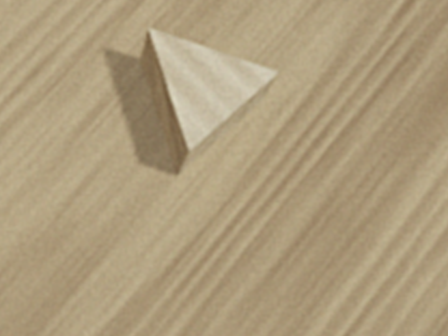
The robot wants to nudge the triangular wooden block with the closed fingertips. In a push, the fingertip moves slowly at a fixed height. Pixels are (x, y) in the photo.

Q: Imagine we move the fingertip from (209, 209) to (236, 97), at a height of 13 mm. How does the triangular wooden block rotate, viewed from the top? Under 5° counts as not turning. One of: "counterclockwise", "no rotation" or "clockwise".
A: counterclockwise
